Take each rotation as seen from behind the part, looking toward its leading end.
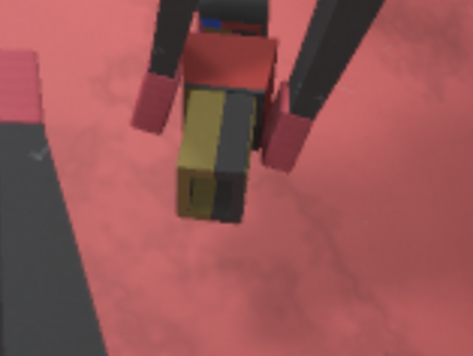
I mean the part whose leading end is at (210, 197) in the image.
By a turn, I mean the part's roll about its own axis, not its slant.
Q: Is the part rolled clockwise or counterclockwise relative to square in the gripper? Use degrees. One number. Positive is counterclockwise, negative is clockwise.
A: -15
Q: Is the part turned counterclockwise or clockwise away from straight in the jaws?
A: Clockwise
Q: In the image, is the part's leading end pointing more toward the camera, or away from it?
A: Toward
